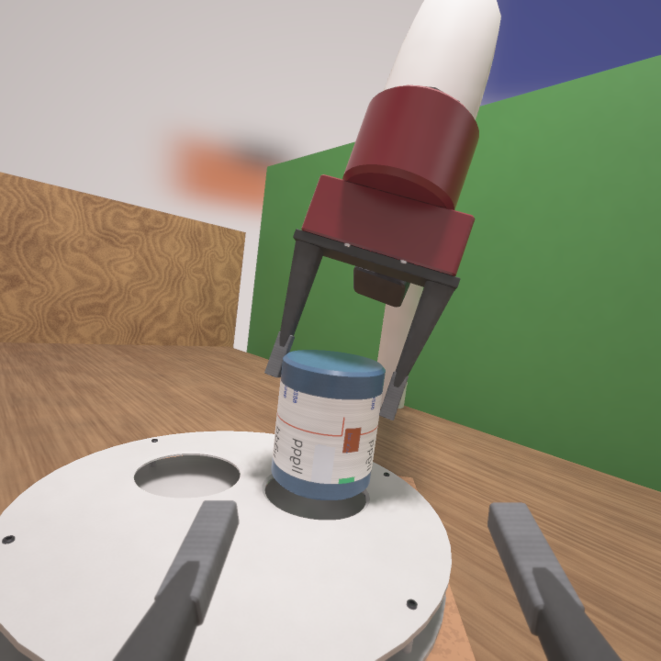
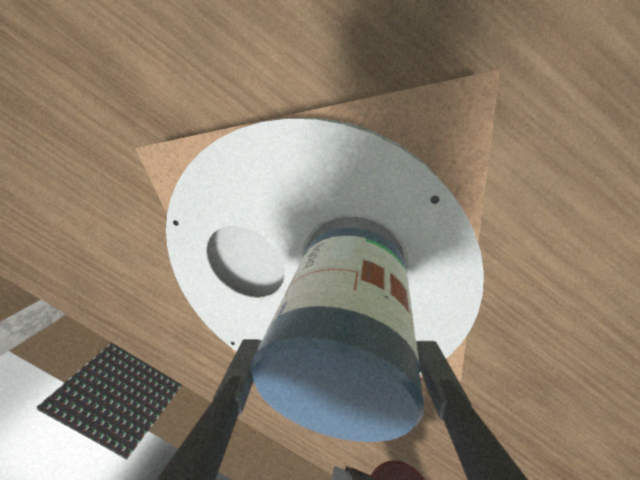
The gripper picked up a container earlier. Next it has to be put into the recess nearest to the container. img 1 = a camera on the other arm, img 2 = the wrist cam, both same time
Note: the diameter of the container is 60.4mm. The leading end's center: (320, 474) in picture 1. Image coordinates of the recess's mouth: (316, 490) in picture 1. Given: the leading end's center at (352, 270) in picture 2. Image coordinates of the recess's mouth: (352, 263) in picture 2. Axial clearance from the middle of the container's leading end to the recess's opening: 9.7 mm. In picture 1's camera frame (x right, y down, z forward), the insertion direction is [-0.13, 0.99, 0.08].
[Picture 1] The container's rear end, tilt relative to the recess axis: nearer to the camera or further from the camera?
nearer
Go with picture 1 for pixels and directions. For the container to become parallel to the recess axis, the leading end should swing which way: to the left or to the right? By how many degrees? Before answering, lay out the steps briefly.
Leading end at (320, 474)
50 mm back along its center line: (330, 396)
If it were straight, that would be at (330, 394)
The difference has a component of 0.4 px to the left
At about 1.67 px/mm, that's 0.4 / 1.67 = 0.2 mm
Its rear end leans asin(0.2 / 50) = 0° that way
Final answer: 0°
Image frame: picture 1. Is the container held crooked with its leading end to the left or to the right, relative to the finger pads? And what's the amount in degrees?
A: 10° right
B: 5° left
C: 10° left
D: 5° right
A
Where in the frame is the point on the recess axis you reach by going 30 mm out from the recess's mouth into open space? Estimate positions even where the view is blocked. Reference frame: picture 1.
(322, 442)
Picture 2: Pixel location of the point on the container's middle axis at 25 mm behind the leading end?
(347, 301)
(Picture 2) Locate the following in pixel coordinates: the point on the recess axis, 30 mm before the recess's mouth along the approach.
(346, 294)
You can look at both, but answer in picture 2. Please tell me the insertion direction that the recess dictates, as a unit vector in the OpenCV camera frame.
[0.23, -0.46, 0.86]
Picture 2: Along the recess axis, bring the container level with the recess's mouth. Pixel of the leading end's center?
(354, 262)
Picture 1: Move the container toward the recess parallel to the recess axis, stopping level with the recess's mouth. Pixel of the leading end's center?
(318, 489)
